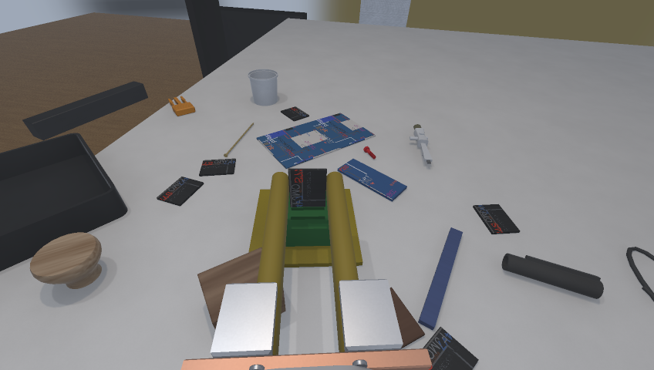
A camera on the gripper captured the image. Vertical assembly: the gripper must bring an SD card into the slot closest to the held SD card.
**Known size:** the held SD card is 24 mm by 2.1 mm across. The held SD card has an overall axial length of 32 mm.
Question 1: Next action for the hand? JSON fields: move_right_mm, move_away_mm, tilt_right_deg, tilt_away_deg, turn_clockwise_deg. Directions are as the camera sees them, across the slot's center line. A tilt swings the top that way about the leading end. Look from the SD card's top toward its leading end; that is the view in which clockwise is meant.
{"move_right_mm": 0.0, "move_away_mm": 0.0, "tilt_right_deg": 0, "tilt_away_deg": 0, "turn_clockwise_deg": 0}
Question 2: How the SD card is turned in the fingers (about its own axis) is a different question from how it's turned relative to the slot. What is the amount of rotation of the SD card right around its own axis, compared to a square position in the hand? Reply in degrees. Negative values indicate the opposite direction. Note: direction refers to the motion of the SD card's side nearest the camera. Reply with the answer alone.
0
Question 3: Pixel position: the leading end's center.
[307, 206]
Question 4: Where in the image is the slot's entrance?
[307, 217]
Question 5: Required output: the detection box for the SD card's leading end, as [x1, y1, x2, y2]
[290, 204, 325, 207]
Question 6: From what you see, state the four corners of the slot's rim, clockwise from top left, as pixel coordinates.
[290, 216], [325, 216], [325, 219], [290, 219]
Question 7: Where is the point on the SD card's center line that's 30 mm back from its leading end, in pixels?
[307, 171]
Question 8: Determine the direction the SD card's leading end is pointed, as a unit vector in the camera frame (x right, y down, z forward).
[-0.04, 0.77, 0.64]
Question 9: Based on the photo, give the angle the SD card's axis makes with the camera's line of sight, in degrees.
46 degrees
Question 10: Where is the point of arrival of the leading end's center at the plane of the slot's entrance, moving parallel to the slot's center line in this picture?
[307, 217]
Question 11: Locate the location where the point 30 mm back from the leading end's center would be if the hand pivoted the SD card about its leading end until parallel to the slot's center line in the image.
[307, 171]
